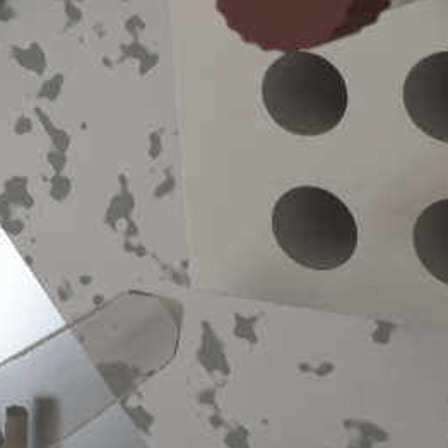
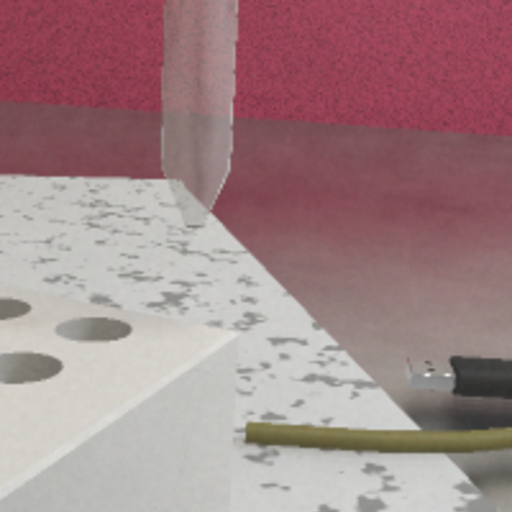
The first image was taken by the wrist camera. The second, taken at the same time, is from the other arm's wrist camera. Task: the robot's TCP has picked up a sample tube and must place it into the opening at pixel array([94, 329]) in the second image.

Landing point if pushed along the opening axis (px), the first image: (230, 272)
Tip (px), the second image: (193, 226)

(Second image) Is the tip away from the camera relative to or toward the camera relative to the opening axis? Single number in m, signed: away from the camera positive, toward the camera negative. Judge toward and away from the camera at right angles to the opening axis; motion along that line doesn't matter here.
0.0007
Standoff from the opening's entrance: 0.0174 m
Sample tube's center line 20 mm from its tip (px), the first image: (99, 357)
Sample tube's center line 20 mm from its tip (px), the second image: (198, 97)
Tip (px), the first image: (175, 307)
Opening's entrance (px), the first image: (313, 228)

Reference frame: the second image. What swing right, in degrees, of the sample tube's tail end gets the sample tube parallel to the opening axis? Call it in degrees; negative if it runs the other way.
0.0
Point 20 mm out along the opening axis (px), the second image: (93, 206)

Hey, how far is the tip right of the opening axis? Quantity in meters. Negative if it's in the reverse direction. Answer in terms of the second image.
0.0153

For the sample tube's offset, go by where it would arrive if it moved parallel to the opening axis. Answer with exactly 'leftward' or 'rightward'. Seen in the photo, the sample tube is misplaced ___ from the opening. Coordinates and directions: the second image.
rightward
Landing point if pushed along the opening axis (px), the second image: (190, 329)

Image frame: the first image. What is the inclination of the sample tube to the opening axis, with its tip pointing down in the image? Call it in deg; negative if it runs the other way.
0.0
